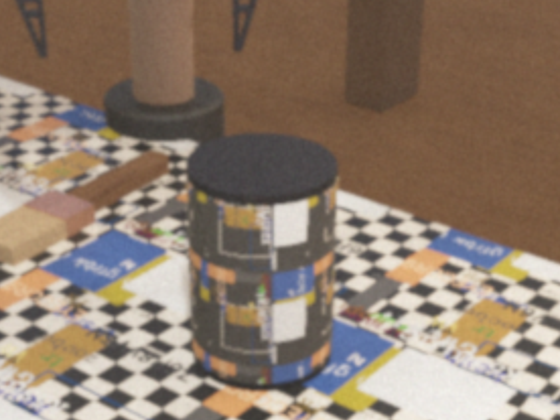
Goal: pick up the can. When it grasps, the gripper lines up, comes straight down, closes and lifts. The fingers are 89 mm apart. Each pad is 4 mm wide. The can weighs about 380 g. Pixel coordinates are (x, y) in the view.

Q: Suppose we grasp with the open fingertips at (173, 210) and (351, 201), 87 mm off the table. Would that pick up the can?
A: Yes.
